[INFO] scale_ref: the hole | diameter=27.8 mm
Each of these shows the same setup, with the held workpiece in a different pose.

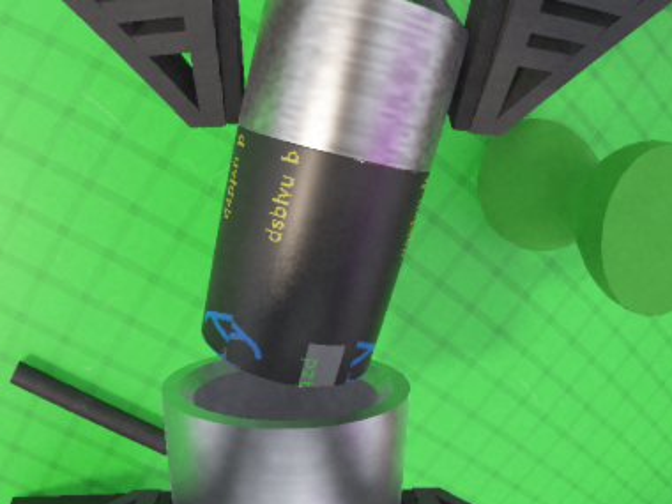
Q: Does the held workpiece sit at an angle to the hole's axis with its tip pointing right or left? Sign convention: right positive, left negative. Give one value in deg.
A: -13
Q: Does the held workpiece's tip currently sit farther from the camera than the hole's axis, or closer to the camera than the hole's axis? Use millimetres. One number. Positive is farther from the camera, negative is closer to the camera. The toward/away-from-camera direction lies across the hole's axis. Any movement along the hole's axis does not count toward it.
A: 3.1
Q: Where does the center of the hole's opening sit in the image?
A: (285, 380)
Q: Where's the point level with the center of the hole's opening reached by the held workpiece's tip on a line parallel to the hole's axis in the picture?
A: (286, 374)

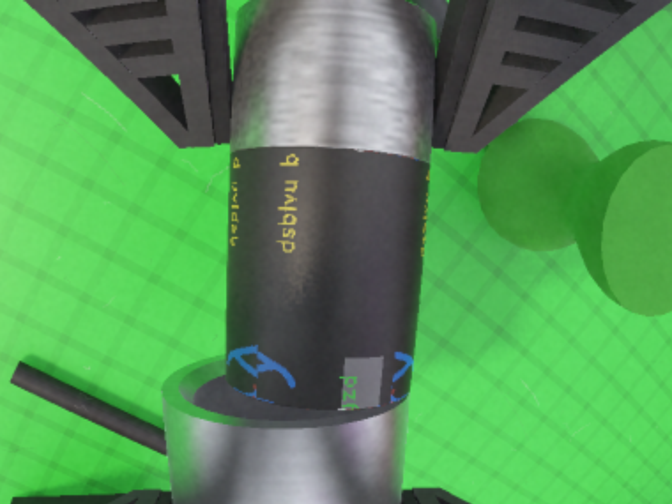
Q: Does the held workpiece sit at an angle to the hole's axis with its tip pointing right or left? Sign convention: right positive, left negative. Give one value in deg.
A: -3
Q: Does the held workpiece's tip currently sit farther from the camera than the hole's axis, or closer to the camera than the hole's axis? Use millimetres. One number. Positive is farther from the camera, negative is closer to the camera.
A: -4.6
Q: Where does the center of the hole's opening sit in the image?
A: (285, 380)
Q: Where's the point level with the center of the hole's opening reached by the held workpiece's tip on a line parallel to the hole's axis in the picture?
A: (317, 390)

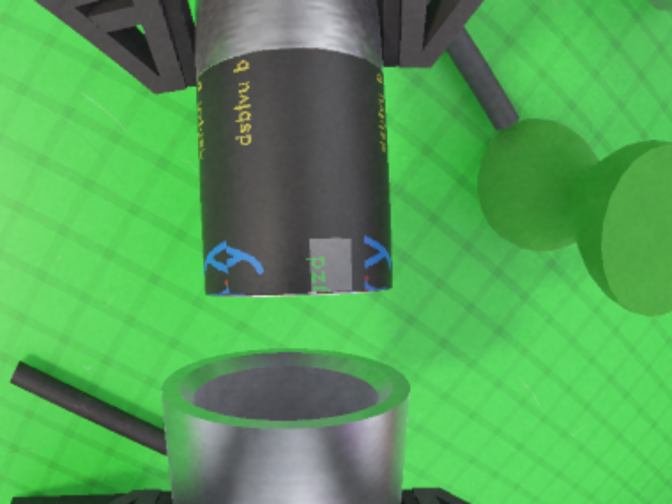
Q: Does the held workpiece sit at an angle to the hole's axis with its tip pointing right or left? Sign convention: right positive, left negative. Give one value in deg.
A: 2
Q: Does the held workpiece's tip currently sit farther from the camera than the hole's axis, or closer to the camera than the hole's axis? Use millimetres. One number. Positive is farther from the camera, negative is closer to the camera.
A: -1.7
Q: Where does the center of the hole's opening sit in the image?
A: (285, 380)
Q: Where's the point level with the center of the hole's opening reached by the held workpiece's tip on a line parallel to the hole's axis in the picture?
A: (298, 383)

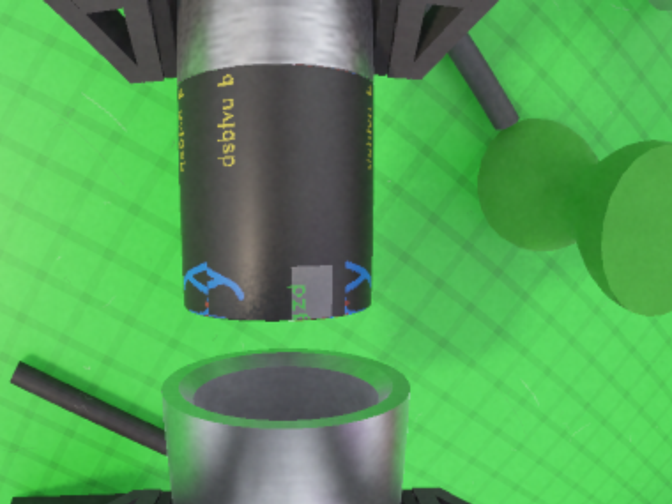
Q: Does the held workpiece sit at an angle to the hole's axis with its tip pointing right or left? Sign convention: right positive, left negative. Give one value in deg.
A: 0
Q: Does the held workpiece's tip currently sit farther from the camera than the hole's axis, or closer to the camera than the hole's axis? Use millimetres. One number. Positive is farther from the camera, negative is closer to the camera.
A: -1.8
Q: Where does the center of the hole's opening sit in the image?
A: (285, 380)
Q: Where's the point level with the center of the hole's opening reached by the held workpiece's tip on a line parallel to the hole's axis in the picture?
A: (278, 384)

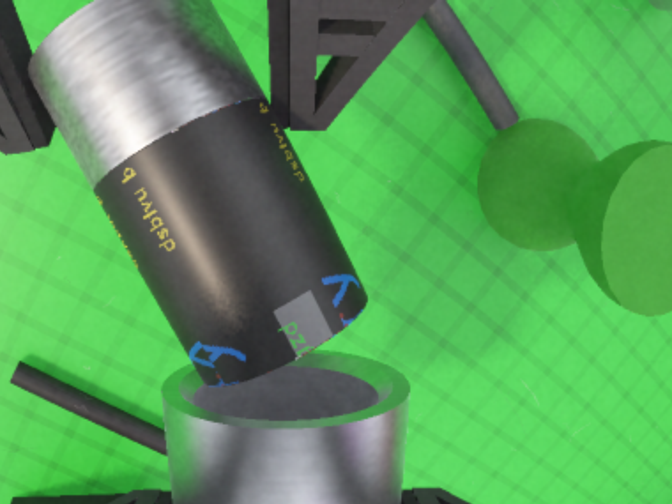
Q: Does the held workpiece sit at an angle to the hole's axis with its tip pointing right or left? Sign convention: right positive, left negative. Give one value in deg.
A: 27
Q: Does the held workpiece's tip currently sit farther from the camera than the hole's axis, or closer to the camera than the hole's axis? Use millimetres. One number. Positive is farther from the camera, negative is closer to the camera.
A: -2.6
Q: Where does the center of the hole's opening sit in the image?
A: (285, 380)
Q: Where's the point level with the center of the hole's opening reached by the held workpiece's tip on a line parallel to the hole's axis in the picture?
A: (285, 385)

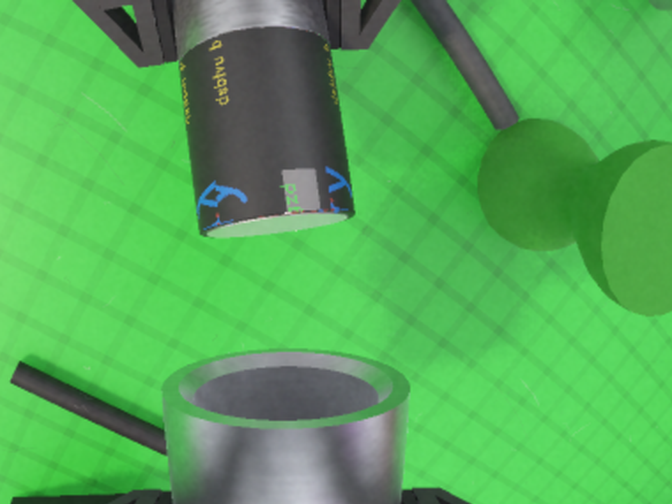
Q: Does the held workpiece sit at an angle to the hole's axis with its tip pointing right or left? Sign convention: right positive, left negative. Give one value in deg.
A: 7
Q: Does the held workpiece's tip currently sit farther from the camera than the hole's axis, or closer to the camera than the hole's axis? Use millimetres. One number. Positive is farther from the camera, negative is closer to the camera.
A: 15.5
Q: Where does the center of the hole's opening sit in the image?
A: (285, 380)
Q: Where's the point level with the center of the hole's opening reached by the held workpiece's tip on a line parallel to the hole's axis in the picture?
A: (279, 352)

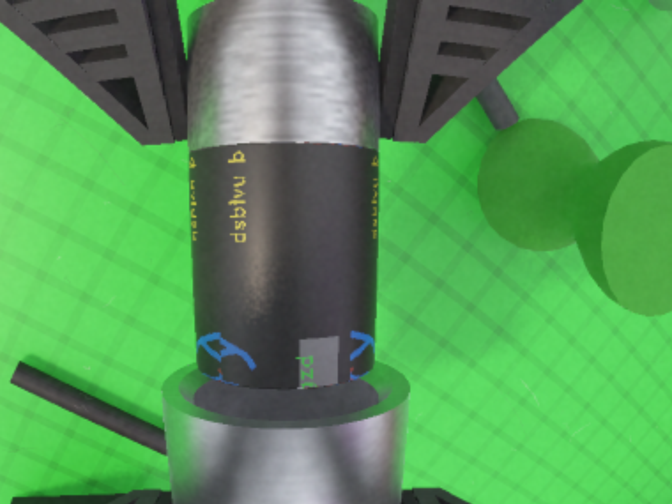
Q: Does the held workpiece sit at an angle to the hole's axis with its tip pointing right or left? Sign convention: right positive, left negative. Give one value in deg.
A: 0
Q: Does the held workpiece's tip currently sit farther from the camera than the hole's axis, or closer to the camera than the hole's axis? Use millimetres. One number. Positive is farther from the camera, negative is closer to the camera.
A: 0.0
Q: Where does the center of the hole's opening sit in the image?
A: (285, 380)
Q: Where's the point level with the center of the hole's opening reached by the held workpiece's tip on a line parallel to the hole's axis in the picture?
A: (285, 380)

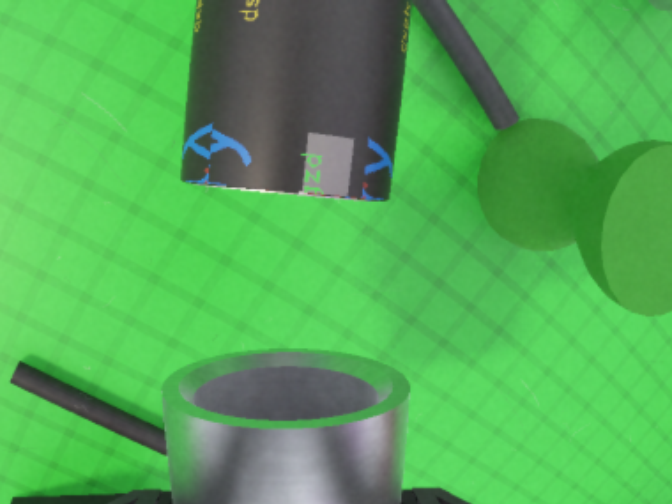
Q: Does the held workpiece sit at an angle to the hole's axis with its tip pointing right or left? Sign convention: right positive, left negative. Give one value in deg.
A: -6
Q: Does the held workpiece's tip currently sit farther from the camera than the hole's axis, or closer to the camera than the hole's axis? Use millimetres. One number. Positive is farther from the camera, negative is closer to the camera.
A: -7.6
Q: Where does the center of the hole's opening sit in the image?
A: (285, 380)
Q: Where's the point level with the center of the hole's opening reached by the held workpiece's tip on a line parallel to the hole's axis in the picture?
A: (286, 397)
